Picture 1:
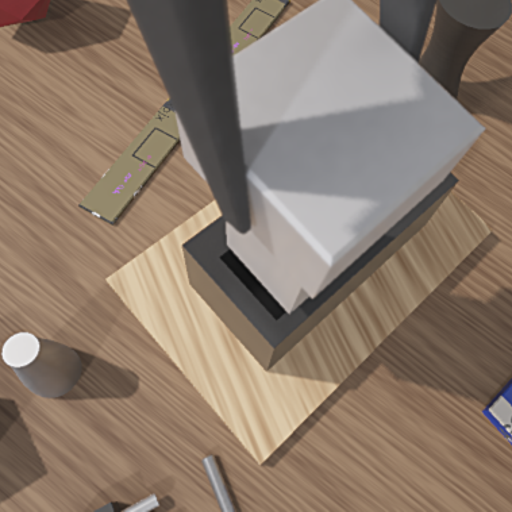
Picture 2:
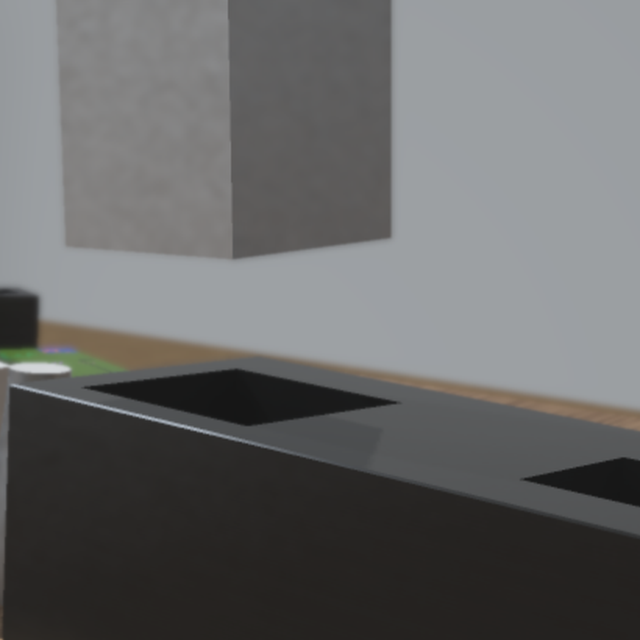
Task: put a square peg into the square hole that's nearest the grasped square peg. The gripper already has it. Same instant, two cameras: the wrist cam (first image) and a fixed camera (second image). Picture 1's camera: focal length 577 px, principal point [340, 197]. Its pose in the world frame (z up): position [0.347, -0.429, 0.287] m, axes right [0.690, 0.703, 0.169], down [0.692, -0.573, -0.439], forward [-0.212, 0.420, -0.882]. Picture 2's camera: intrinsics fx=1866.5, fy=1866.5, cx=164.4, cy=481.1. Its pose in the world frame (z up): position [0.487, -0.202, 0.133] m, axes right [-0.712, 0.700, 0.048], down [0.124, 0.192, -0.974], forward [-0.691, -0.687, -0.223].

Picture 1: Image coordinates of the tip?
[292, 249]

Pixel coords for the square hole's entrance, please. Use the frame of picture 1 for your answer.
[280, 261]

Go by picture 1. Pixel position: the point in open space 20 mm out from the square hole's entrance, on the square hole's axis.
[284, 240]

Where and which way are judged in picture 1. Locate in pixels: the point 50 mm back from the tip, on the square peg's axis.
[310, 191]

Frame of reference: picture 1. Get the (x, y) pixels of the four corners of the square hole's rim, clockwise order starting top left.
[218, 257], [283, 207], [339, 265], [276, 320]

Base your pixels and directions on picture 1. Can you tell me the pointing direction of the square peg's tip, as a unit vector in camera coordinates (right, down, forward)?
[-0.16, 0.37, 0.91]

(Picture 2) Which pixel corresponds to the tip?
[228, 242]

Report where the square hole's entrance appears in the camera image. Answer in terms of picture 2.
[241, 395]

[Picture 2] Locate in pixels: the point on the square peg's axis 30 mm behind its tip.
[223, 7]

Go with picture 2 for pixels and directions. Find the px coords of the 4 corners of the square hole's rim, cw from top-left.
[79, 387], [236, 368], [403, 402], [247, 426]

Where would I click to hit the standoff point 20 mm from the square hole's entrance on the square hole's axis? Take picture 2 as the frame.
[250, 246]

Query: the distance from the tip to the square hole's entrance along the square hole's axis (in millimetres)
20.7 mm

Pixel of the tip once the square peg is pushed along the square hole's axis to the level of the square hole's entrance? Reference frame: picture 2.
[219, 397]

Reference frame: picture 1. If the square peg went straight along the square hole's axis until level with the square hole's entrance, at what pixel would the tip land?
[287, 269]

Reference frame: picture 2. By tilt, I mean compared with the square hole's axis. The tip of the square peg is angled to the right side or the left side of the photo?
It is angled to the right side.

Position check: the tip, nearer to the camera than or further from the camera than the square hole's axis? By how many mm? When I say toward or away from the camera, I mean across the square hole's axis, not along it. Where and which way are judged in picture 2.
Nearer, 2.9 mm

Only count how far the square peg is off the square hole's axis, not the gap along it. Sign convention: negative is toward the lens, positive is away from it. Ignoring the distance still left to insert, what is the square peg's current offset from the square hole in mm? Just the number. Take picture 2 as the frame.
-2.9

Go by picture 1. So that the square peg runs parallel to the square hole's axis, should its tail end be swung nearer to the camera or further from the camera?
Further
